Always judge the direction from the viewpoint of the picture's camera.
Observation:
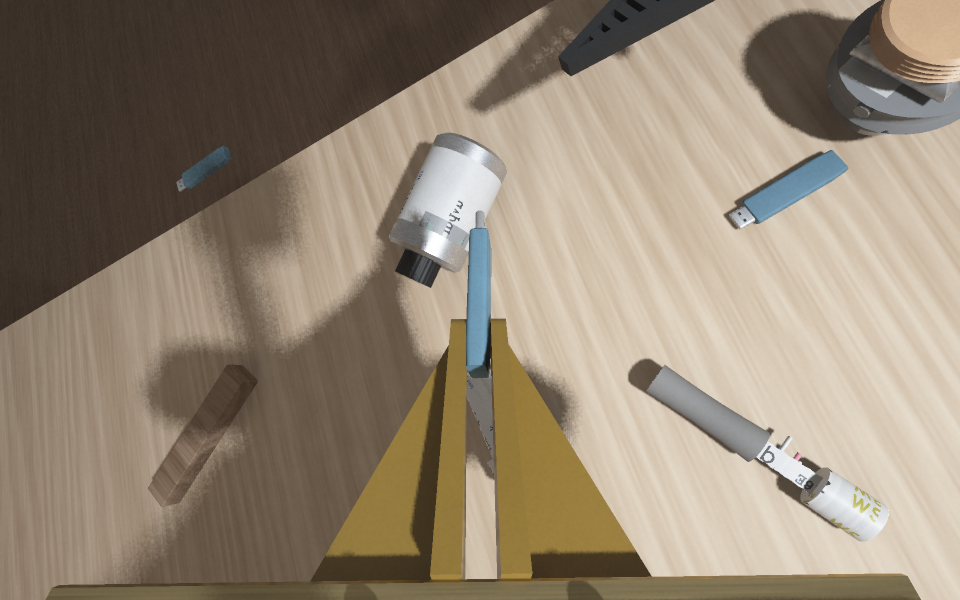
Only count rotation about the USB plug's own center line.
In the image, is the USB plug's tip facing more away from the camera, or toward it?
Away

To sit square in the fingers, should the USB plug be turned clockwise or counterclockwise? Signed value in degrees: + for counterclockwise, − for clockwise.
-6
